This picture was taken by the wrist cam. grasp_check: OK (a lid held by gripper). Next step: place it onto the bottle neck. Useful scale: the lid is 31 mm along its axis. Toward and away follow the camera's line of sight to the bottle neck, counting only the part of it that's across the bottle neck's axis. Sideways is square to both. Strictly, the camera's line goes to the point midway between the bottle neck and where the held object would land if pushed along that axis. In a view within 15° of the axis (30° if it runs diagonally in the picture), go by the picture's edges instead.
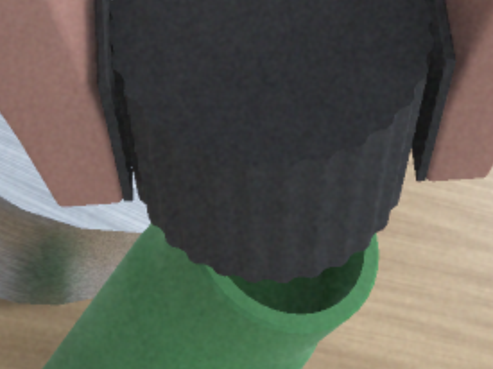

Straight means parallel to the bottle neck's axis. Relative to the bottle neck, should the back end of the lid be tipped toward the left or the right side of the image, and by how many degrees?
Toward the right side, 18.1 degrees
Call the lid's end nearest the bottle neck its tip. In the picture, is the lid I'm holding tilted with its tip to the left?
No
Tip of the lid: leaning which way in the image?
Right
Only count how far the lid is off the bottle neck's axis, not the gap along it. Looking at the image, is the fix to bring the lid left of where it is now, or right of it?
The fix is to bring it right.
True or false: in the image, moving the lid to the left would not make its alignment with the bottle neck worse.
False
